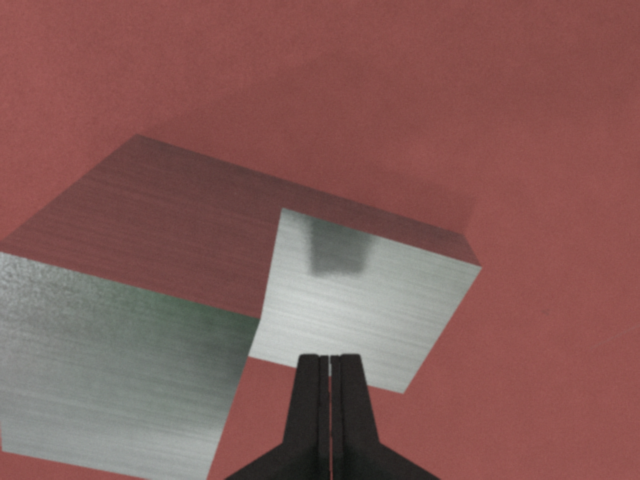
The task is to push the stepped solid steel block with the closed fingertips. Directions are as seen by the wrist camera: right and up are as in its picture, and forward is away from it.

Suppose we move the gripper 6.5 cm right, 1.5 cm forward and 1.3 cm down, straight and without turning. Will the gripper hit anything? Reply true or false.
false

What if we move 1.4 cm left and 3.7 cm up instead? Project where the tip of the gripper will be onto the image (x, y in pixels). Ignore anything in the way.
[269, 217]

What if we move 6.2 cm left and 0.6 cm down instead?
[59, 403]

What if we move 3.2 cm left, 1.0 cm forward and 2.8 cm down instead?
[202, 476]

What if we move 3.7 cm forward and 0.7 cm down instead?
[327, 363]

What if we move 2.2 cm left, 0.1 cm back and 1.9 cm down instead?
[235, 460]
